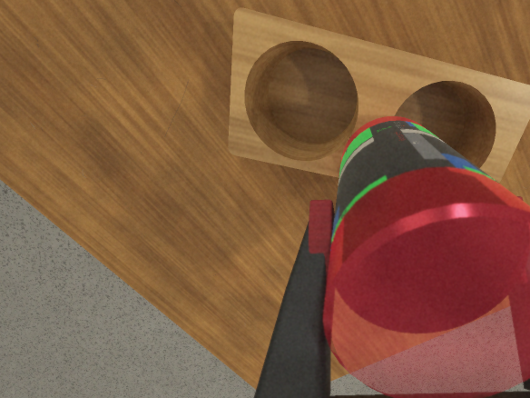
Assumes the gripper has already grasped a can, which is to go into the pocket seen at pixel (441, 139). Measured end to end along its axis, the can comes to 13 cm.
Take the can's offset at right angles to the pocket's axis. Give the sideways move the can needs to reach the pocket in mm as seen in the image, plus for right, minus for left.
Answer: +32.0 mm
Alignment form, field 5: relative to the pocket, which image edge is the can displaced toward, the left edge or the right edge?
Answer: Left edge
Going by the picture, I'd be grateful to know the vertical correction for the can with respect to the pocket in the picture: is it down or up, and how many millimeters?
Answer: Up, 17.8 mm
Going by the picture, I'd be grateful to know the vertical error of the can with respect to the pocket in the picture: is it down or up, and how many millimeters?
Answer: Down, 17.8 mm
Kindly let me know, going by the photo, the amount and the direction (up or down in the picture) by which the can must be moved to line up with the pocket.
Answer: Up, 17.8 mm
